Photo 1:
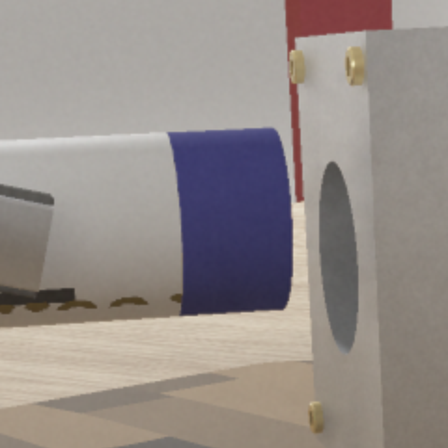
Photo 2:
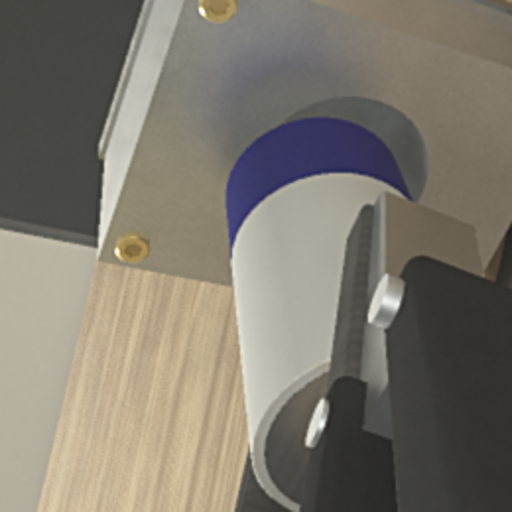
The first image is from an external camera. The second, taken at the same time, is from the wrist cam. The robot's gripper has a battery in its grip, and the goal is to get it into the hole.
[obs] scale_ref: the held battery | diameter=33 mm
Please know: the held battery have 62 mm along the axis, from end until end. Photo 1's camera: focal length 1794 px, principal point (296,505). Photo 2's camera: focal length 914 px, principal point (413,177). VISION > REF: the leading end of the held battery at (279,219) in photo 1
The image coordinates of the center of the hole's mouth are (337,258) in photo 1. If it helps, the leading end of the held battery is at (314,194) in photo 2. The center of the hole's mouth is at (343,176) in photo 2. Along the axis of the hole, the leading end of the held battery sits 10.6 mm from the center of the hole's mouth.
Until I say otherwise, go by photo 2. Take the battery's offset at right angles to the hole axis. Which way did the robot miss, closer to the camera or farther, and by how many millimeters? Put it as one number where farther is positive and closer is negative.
-5 mm
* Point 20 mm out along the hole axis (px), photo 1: (230,266)
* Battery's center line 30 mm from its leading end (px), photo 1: (114,228)
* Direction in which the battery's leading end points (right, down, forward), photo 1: [0.98, -0.08, 0.15]
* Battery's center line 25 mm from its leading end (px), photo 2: (335,275)
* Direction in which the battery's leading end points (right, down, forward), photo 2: [-0.22, -0.52, 0.82]
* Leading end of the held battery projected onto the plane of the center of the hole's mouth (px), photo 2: (306,165)
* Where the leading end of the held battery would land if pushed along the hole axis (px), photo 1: (335,215)

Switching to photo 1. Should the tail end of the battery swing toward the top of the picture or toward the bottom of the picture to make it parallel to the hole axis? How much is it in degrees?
Down, 1°
